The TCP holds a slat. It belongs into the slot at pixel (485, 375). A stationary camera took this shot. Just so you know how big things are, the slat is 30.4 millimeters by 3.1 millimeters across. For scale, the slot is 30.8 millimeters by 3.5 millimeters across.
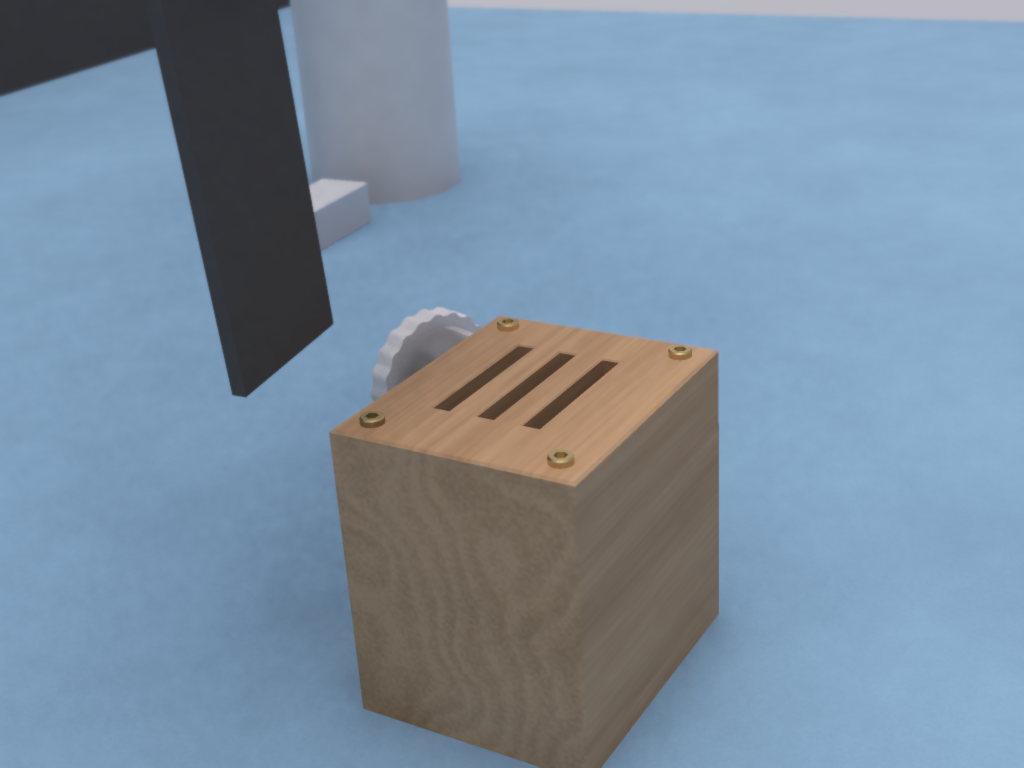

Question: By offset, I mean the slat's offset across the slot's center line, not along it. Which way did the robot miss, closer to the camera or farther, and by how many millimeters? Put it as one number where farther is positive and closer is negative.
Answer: +10 mm

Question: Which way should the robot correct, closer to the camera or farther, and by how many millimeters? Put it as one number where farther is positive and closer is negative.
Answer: -10 mm

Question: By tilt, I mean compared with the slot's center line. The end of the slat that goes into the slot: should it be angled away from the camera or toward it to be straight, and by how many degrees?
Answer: Toward the camera, 3.8°

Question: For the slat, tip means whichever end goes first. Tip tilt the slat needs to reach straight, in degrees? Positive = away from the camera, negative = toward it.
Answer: -3.8°

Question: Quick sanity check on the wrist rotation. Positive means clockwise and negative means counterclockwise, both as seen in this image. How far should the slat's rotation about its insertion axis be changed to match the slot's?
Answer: 4.6°

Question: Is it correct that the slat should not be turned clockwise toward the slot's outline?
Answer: No

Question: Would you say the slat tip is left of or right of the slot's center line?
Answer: Left

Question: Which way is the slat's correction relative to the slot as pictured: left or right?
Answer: Right
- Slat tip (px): [285, 358]
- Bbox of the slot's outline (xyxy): [432, 344, 533, 410]
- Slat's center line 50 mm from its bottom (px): [234, 103]
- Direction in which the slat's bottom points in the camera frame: [0.10, 0.88, 0.47]
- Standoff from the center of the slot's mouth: 4 mm
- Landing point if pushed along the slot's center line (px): [287, 375]
